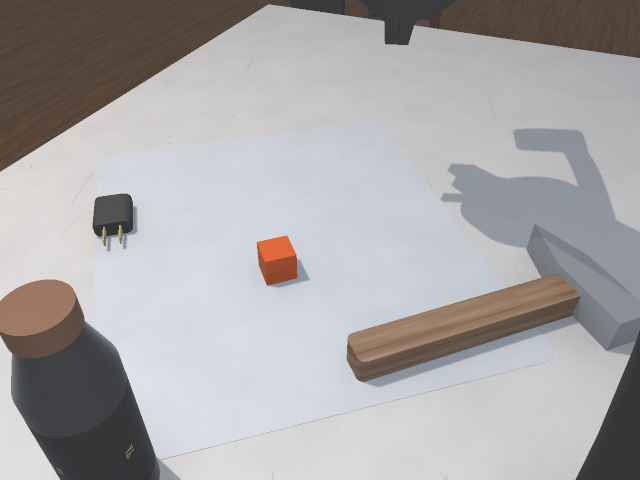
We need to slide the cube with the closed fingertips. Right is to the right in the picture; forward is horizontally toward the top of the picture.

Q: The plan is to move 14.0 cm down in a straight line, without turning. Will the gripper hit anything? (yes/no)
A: yes
